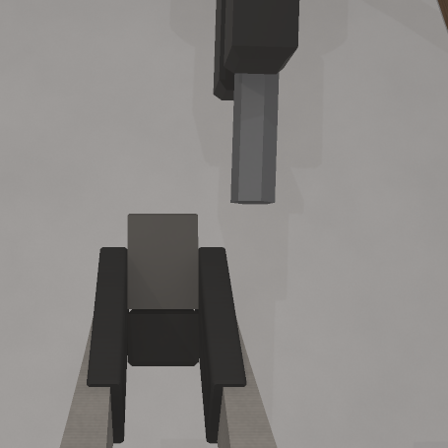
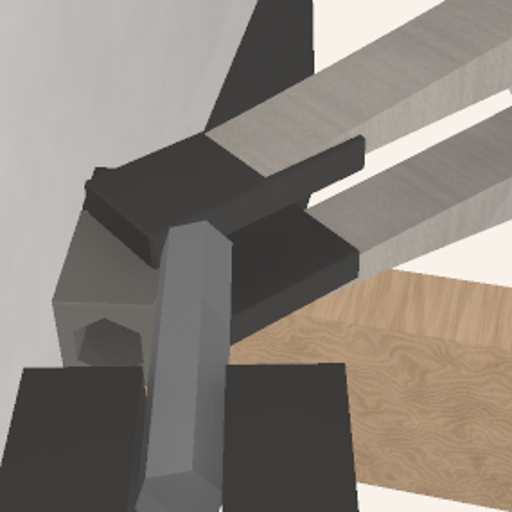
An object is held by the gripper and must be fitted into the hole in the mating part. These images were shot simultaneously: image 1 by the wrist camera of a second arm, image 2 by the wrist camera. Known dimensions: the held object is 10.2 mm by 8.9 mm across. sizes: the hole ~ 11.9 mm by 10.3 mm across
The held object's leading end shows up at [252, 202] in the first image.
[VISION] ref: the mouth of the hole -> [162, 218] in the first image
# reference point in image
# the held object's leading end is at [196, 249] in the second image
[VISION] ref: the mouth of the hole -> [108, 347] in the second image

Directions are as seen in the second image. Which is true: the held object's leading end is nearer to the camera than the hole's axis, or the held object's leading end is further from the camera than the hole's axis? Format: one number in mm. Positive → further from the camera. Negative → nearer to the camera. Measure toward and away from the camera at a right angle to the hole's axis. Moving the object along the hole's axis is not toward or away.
-24

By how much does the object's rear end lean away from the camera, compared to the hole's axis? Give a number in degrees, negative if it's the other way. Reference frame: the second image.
-3

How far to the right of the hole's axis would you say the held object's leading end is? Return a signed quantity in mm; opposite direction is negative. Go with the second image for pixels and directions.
9

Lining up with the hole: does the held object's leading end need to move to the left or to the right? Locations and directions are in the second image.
Left

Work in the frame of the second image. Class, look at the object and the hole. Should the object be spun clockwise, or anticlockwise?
anticlockwise

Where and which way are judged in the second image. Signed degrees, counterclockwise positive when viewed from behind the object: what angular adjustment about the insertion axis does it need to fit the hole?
+18
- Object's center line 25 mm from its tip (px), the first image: [255, 94]
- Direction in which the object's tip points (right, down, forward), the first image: [-0.03, 1.00, 0.01]
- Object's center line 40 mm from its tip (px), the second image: [182, 462]
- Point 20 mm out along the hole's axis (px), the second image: [83, 445]
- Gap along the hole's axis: 1 mm
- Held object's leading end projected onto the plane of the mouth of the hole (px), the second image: [197, 243]
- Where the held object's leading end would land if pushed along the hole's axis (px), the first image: [252, 208]

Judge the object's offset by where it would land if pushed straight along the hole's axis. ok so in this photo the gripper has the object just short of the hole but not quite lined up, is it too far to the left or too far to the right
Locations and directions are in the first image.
too far to the right

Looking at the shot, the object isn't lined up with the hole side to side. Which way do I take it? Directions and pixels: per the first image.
Left
